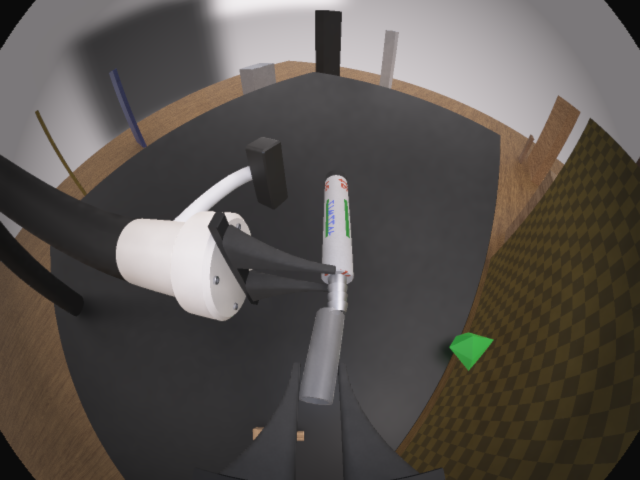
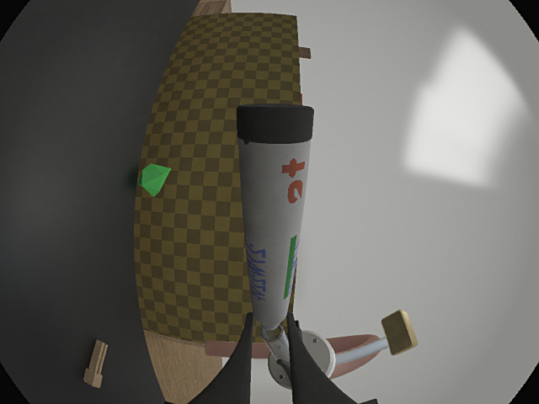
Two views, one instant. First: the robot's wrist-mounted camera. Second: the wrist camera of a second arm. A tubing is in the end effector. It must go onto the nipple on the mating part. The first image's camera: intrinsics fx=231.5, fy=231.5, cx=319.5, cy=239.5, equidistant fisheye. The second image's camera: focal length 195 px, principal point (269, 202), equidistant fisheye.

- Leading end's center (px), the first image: (330, 315)
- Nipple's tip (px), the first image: (337, 312)
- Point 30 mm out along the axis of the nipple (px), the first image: (337, 368)
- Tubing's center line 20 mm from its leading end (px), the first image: (324, 349)
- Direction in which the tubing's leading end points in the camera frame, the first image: [0.16, -0.60, 0.78]
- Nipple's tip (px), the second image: (269, 325)
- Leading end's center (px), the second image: (271, 331)
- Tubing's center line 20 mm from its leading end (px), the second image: (277, 343)
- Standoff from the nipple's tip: 1.9 mm
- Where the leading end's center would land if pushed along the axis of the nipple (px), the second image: (271, 330)
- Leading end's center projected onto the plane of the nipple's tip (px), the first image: (330, 311)
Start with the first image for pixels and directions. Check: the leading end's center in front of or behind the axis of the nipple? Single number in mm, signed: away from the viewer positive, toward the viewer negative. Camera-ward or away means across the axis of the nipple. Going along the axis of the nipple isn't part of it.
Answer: -1.5
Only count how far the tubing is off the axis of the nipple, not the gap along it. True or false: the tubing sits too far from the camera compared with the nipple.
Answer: False
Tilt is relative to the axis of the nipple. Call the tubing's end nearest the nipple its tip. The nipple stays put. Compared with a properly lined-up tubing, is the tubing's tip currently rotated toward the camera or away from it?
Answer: The tip is rotated 13° away from the camera.
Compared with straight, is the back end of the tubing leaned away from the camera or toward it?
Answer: Toward the camera
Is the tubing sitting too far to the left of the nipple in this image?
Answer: Yes
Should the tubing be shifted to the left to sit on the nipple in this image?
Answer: No
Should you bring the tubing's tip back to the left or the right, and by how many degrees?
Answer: The left, 7°
